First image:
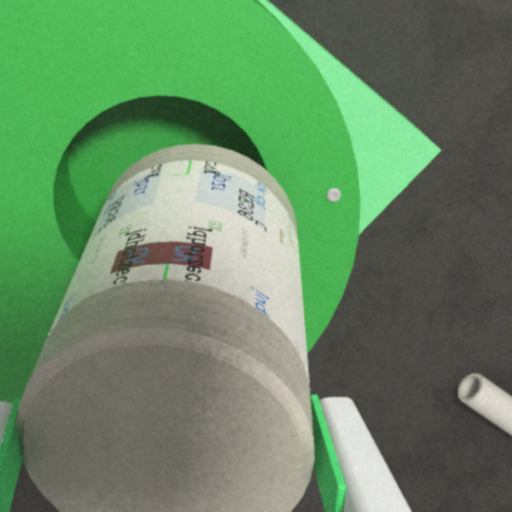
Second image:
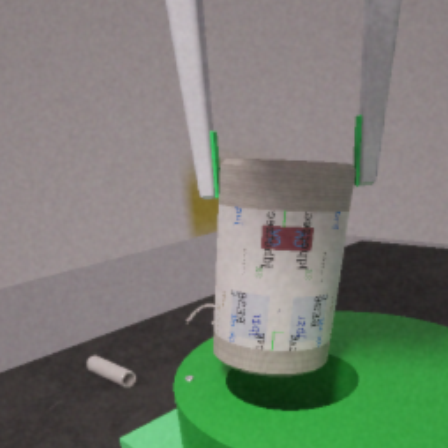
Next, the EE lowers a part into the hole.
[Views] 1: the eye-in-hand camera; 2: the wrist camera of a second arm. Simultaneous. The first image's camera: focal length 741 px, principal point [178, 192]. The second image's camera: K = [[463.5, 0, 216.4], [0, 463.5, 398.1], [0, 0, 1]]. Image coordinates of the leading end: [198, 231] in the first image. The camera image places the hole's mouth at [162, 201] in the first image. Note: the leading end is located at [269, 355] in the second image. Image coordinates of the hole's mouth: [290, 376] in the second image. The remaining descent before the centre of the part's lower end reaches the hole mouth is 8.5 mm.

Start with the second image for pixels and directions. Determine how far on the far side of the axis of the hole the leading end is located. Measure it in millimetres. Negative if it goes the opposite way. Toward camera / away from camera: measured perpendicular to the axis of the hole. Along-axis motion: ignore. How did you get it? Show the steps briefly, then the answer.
The second image: leading end at [269, 355], hole at [290, 376]
The first image: leading end at [198, 231], hole at [162, 201]
Let g be the gap along the axis, d the offset away from the second image's camera, and s the offset to the right in the second image
s ≈ -10.0 mm
In the second image it looks 10.1 mm out along the axis: 0.89 g + 0.46 d + 0.01 s = 10.1
In the first image it looks 8.0 mm out along the axis: 0.38 g + 0.92 d + 0.06 s = 8.0
Solving: g = 8.4 mm, d = 5.9 mm
Answer: 5.9

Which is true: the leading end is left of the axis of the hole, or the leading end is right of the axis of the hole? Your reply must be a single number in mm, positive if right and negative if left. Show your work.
Leading end at [269, 355], hole at [290, 376]
Gap along the axis ≈ 8.5 mm
Pushed straight in, it lands at [269, 371]
Its miss has a component of 20.9 px left
Scale that way ≈ 2.08 px/mm
Offset = 20.9 / 2.08 = 10.0 mm
Answer: -10.0

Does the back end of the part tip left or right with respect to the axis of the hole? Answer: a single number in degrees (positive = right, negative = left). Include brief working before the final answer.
Leading end at [269, 355]
50 mm back along its center line: [279, 248]
If it were straight, that would be at [266, 250]
The difference has a component of 13.4 px right
At about 2.33 px/mm, that's 13.4 / 2.33 = 5.8 mm
Its back end leans asin(5.8 / 50) = 7° that way, so its leading end points left
Answer: 7

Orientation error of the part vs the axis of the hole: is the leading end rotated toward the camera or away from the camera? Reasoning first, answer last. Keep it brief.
If it were straight, the part would be seen about 65° from end-on
It's seen about 70° from end-on
Its back end leans 70 - 65 = 5° away from the camera, so its leading end points toward the camera
Answer: toward
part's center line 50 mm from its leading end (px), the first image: [180, 342]
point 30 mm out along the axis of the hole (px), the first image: [160, 247]
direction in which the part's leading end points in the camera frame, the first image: [0.10, -0.44, 0.89]
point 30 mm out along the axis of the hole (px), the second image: [290, 316]
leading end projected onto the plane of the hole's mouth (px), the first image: [197, 219]
